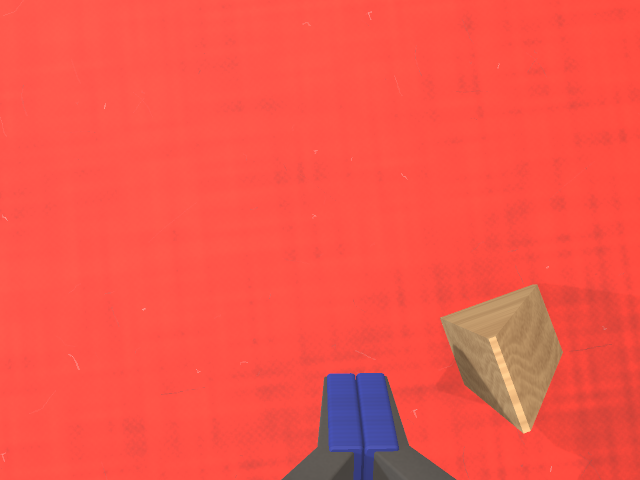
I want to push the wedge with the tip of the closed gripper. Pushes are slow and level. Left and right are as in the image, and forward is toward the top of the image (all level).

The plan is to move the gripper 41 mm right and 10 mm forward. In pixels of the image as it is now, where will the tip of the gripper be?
(490, 363)

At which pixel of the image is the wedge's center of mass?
(503, 347)

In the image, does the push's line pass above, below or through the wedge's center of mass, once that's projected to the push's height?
Through it

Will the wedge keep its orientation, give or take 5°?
Yes.
